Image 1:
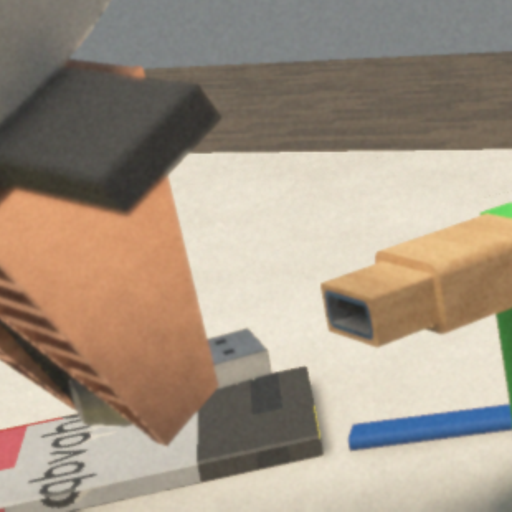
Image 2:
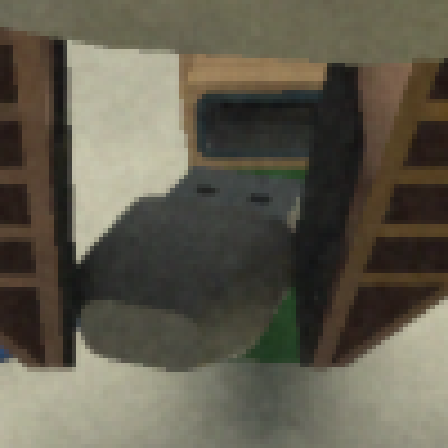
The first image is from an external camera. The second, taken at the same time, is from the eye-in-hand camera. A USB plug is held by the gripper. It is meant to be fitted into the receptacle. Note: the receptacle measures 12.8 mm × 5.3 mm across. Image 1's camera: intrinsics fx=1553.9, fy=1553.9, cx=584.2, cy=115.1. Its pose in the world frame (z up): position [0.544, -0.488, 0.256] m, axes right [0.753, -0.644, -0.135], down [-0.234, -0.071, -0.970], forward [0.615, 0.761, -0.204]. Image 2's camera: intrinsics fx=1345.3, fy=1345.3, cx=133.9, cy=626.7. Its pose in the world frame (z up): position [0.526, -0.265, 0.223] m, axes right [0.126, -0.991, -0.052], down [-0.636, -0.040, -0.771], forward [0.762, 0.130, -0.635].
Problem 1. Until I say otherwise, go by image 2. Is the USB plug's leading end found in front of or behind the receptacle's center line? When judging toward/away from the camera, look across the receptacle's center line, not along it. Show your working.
Image 2: tip at (249, 194), receptacle at (264, 125)
Image 1: tip at (260, 349), receptacle at (348, 314)
Let g be the gap along the axis, d the offset away from image 2's camera, and s the offset to the right in image 2
s ≈ -0.5 mm
In image 2 it looks 6.4 mm out along the axis: 0.33 g + 0.94 d = 6.4
In image 1 it looks 15.7 mm out along the axis: 0.89 g + 0.22 d - 0.41 s = 15.7
Solving: g = 17.2 mm, d = 0.8 mm
Answer: behind
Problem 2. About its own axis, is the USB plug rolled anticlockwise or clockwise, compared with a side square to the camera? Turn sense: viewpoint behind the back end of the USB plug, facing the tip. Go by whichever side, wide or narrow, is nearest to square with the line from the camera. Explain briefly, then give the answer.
Across its tip, its midline runs from (191, 185) to (309, 204)
Square to the camera, that would run from (201, 154) to (297, 234)
So it's rolled about 33° anticlockwise
Answer: anticlockwise
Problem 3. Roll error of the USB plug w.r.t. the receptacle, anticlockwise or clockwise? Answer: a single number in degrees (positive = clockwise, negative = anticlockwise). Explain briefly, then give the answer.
Across its tip, its midline runs from (191, 185) to (309, 204)
Matched to the receptacle, that would run from (191, 189) to (310, 200)
So it's rolled about 3° clockwise
Answer: 3
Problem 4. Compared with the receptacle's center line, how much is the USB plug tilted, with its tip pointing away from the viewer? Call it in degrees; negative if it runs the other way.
-2
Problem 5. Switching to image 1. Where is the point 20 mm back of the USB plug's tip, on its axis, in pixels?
(140, 383)
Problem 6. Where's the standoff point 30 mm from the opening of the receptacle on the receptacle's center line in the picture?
(192, 372)
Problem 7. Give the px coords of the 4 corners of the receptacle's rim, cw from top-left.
(327, 294), (365, 306), (370, 335), (332, 322)
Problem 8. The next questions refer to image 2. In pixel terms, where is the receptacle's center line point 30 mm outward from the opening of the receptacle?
(247, 243)
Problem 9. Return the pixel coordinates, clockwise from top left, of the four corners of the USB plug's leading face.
(191, 163), (311, 181), (307, 226), (190, 208)
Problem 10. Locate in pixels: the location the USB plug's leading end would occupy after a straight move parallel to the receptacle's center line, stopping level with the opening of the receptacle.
(259, 131)
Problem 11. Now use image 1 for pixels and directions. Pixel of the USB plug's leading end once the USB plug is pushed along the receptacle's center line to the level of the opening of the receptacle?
(347, 317)
